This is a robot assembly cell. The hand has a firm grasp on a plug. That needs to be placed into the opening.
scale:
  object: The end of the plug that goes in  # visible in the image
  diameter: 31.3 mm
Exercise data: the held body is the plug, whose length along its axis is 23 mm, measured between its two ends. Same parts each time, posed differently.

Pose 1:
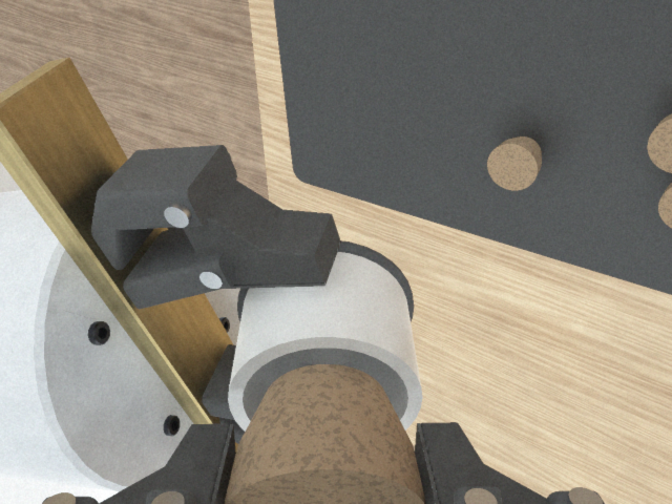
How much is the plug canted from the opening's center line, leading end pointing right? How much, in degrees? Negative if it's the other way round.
0

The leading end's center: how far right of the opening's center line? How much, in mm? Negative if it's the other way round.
0.0

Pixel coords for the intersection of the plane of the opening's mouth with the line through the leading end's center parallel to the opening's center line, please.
(325, 403)

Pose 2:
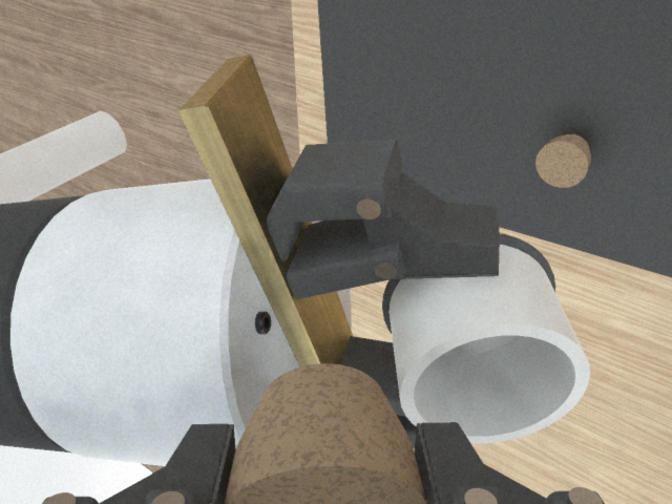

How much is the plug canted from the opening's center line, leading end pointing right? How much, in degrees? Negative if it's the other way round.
-2

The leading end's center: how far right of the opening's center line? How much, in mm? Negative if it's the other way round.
-33.5

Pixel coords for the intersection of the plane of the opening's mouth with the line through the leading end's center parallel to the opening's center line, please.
(323, 391)

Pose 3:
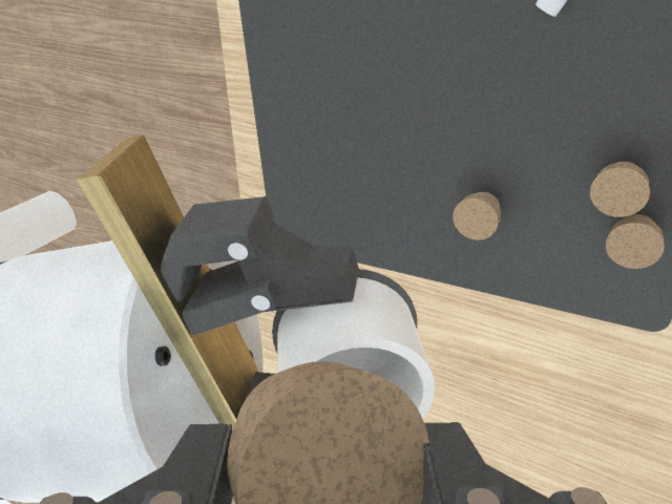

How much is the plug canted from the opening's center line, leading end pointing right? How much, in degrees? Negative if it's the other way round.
-20

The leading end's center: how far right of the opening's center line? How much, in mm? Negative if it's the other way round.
-14.3

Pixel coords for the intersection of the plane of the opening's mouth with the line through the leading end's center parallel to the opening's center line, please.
(291, 367)

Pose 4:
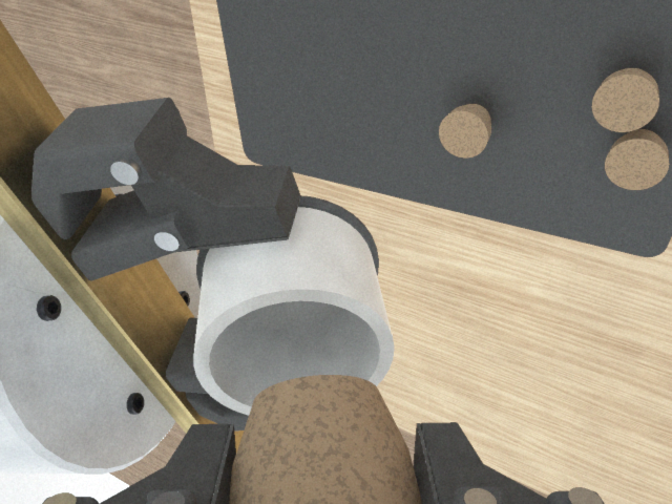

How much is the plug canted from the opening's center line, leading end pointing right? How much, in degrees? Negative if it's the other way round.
1

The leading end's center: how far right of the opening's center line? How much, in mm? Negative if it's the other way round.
3.2

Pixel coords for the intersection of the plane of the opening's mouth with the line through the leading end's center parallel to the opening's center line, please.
(314, 379)

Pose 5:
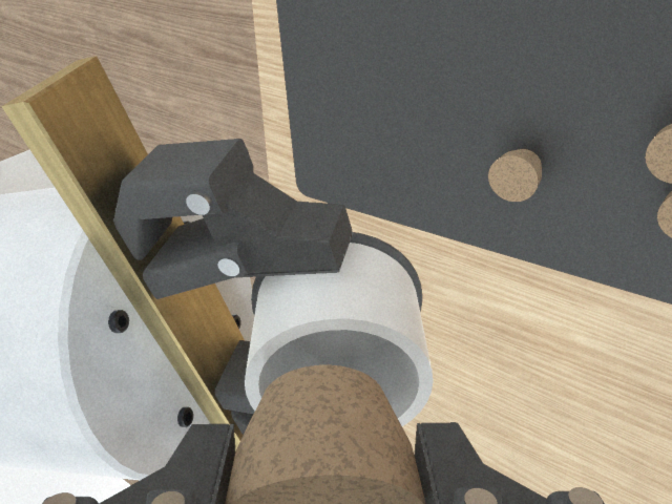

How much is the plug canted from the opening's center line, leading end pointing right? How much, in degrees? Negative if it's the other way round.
-1

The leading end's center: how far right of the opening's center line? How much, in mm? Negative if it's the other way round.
-3.1

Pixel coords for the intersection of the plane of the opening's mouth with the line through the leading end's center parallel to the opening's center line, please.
(323, 386)

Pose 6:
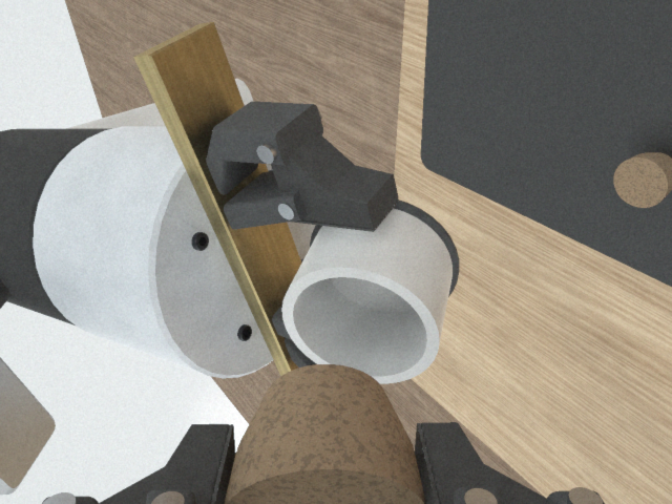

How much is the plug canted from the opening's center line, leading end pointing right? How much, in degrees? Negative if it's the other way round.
-16

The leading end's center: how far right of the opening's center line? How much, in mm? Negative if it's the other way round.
-1.2

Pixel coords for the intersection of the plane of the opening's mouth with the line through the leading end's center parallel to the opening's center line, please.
(357, 317)

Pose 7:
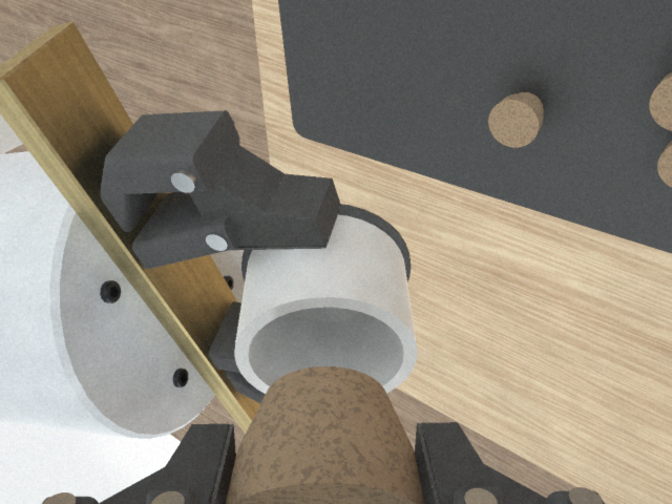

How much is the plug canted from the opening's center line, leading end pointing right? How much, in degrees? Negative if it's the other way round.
0

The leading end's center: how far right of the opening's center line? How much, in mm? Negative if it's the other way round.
0.0

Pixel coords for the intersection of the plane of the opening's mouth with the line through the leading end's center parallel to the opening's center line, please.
(326, 359)
